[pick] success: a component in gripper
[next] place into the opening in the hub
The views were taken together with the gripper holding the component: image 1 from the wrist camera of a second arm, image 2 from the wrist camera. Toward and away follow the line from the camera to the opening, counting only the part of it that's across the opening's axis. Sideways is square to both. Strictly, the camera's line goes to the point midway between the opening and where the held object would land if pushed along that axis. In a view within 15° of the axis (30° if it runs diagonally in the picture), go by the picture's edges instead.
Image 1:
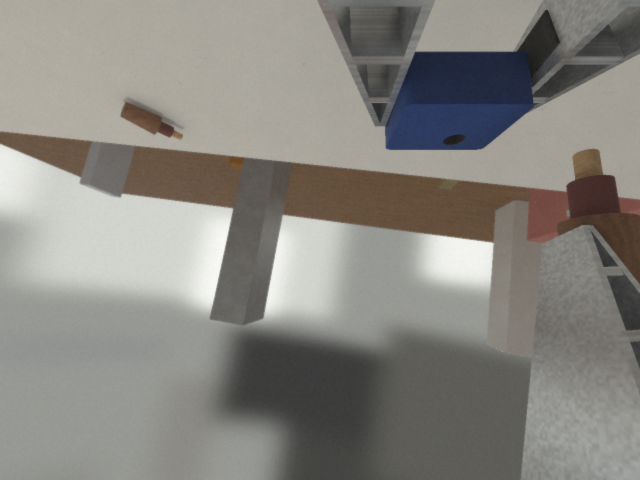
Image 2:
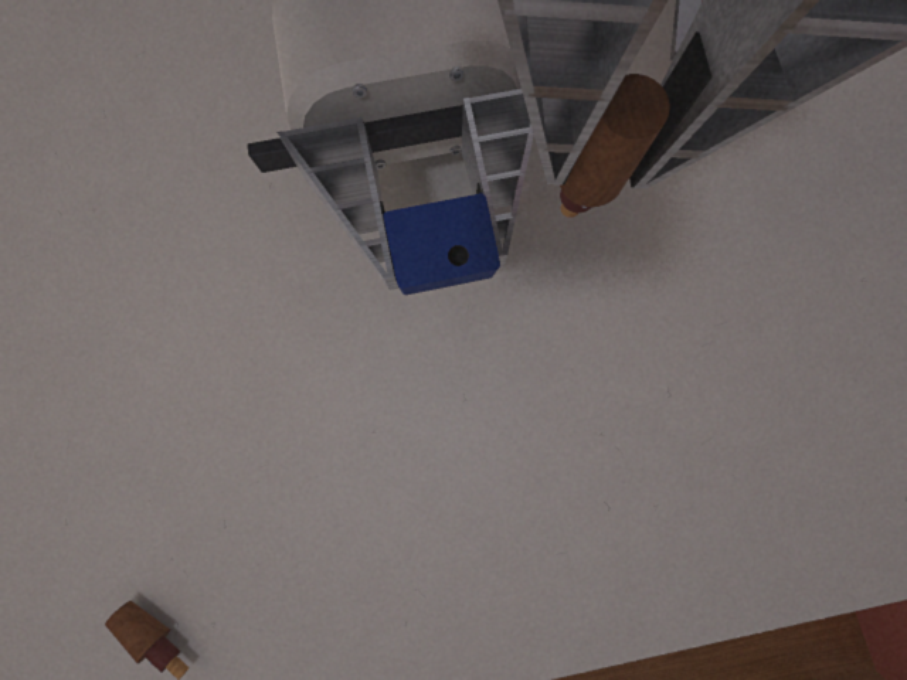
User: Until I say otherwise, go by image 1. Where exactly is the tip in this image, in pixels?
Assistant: (585, 153)
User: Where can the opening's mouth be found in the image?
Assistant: (454, 140)
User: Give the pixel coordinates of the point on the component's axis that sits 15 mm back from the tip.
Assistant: (592, 199)
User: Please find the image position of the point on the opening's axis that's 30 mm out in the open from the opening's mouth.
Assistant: (460, 227)
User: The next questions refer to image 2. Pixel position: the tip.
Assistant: (570, 208)
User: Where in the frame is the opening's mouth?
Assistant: (458, 255)
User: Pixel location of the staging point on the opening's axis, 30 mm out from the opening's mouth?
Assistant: (464, 227)
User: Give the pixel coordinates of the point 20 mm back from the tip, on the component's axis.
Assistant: (589, 178)
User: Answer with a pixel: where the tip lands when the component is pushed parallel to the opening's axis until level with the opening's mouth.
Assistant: (562, 216)
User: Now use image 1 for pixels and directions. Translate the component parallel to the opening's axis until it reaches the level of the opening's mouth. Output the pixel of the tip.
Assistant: (581, 130)
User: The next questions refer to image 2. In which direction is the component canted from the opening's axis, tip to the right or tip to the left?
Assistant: right
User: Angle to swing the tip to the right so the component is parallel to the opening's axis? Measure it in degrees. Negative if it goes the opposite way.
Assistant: -4
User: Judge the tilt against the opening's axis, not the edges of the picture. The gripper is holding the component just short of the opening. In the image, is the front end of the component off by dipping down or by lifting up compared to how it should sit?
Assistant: down
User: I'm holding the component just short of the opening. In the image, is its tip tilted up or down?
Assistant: Down
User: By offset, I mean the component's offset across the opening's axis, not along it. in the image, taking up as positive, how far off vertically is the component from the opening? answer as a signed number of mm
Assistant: +13.6 mm
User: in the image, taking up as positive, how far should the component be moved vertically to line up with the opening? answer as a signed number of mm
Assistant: -13.6 mm
